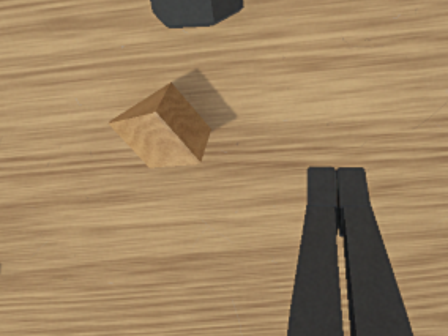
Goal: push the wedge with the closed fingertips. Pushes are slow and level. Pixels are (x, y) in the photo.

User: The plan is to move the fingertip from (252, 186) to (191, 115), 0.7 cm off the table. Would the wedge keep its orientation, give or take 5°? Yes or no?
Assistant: No
